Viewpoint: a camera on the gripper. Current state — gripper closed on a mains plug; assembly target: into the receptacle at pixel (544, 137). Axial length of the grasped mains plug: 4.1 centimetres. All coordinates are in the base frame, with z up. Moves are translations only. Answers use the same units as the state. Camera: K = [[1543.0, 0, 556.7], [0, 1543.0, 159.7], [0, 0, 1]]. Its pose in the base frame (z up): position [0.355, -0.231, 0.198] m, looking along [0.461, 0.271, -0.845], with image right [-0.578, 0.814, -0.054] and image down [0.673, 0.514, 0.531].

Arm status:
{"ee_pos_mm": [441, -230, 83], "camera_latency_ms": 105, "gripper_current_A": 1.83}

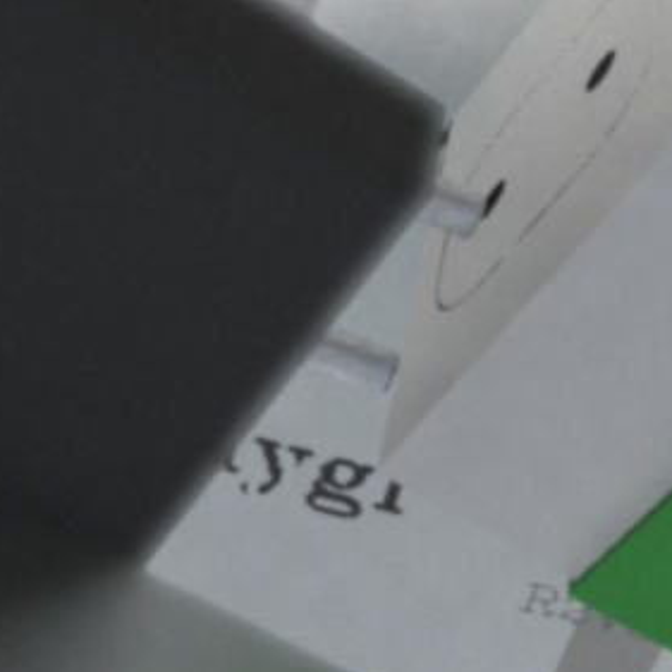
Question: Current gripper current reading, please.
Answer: 1.83 A
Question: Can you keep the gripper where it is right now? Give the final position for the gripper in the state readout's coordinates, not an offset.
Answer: [441, -230, 83]
